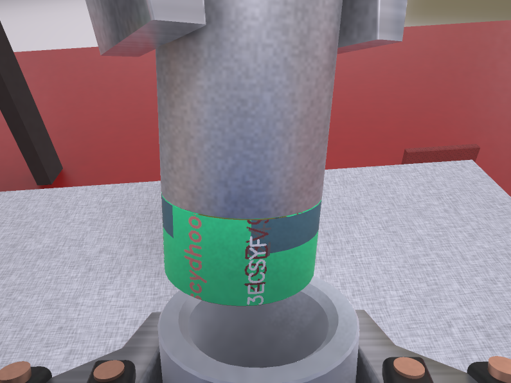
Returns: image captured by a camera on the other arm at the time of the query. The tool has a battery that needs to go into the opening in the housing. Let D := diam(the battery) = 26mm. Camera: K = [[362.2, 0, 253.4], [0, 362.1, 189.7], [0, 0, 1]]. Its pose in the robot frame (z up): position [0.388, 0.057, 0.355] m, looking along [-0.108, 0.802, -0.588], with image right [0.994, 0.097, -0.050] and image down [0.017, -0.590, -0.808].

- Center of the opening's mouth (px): (258, 310)
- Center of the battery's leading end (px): (240, 262)
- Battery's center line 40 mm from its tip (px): (248, 13)
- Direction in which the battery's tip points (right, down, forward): [-0.04, 0.95, 0.31]
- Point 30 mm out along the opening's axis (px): (256, 153)
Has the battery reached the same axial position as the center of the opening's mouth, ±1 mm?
No
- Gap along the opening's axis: 0.0108 m
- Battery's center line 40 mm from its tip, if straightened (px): (234, 15)
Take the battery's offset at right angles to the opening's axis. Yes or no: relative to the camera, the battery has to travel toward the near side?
No
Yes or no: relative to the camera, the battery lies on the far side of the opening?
No
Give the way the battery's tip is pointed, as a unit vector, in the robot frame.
[-0.06, -0.32, -0.95]
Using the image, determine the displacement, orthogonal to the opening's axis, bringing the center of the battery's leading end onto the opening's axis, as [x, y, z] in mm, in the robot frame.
[2.9, 2.0, -0.8]
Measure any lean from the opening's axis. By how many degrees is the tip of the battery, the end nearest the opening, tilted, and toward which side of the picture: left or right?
3° to the left
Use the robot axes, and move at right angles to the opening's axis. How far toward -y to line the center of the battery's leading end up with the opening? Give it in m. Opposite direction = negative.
-0.0020
